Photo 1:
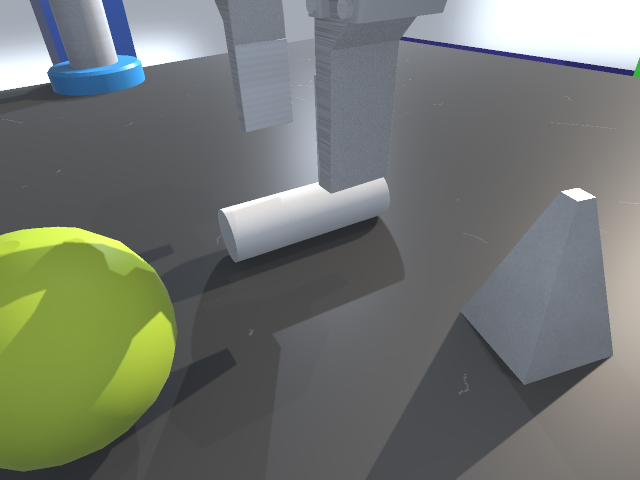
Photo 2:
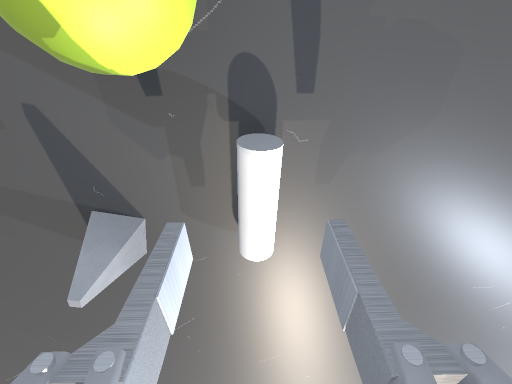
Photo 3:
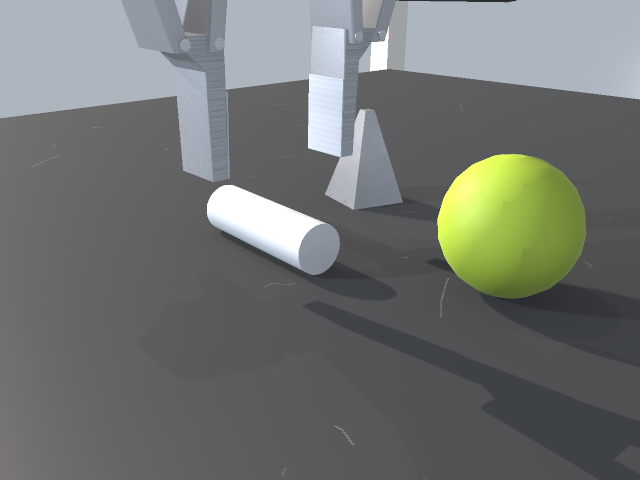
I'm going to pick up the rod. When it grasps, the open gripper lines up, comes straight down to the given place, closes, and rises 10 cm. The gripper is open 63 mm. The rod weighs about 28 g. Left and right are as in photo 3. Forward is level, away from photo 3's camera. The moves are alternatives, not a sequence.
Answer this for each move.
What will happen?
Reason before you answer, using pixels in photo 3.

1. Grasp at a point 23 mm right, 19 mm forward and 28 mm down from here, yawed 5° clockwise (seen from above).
Open fingertips: (266, 220) and (369, 199)
Their height above the table: 14 mm
Way in: a finger hits the rod at (252, 196).
Answer: A finger hits the rod on the way in.

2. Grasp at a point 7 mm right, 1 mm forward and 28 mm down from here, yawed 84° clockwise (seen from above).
Open fingertips: (241, 205) and (337, 236)
Their height above the table: 14 mm
Way in: a finger hits the rod at (236, 189).
Answer: A finger hits the rod on the way in.
